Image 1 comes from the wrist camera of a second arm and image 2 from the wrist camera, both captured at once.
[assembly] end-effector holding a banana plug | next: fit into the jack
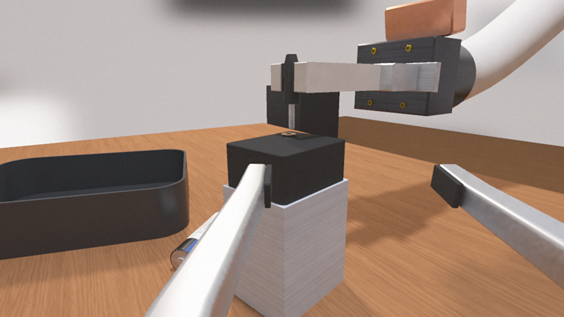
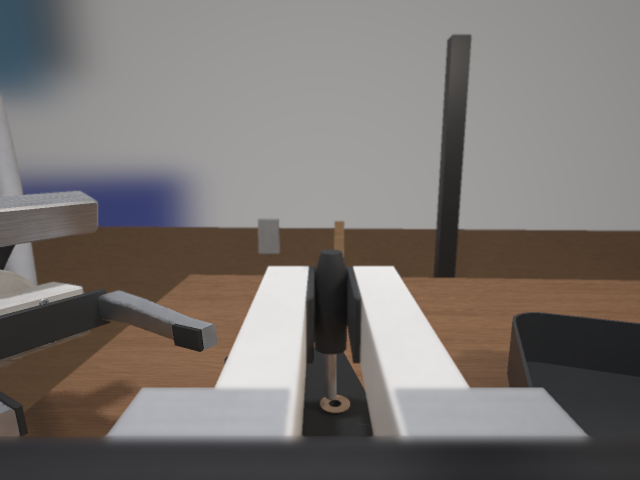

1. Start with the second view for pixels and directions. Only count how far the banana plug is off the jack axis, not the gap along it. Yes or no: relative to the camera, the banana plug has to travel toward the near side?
No
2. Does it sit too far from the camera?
No.
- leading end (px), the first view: [291, 129]
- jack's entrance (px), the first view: [288, 133]
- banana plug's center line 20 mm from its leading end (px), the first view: [291, 100]
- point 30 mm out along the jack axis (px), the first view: [288, 90]
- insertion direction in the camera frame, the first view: [0.00, 0.97, 0.25]
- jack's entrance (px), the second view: [335, 403]
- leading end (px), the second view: [330, 397]
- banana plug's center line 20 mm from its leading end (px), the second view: [330, 341]
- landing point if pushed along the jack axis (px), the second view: [330, 406]
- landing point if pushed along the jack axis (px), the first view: [291, 133]
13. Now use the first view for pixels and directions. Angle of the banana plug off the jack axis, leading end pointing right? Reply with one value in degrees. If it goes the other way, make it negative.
1
